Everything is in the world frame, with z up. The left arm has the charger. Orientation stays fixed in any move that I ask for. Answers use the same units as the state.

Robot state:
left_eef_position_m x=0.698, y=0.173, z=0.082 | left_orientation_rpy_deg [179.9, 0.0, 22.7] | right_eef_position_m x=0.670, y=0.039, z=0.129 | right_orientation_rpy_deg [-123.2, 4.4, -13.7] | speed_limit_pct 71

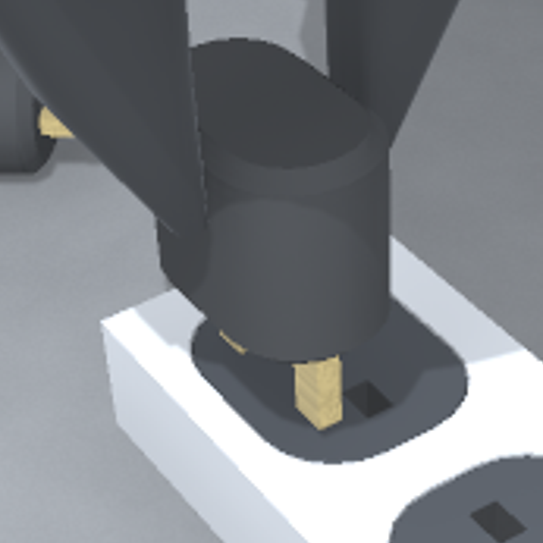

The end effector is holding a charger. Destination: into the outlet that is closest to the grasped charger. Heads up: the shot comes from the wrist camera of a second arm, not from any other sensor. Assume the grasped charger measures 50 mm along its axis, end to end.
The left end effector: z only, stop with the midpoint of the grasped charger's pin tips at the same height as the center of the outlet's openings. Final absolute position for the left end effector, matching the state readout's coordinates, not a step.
x=0.698, y=0.173, z=0.080
